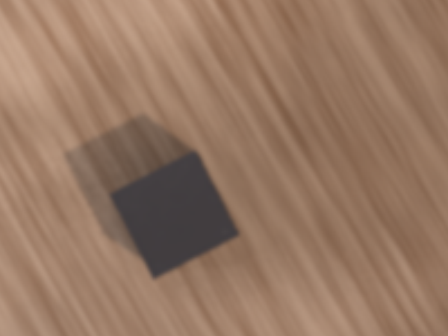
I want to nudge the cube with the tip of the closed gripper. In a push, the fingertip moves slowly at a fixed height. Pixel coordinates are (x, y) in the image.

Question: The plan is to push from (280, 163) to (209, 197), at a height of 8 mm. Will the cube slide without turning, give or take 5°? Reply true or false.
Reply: true
